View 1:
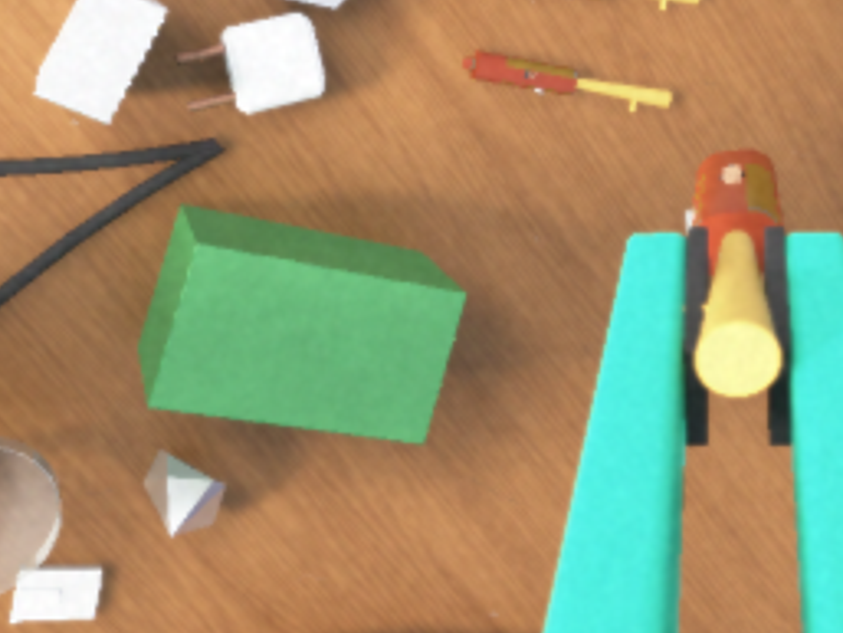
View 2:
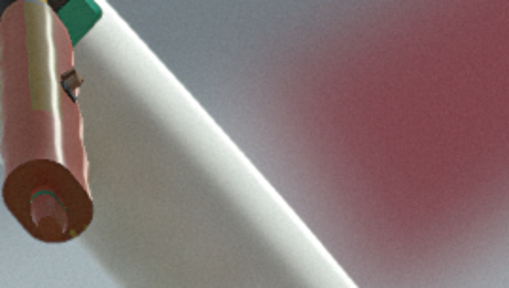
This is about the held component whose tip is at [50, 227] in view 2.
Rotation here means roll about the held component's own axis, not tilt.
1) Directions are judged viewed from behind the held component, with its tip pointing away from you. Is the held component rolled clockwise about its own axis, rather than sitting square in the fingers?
no
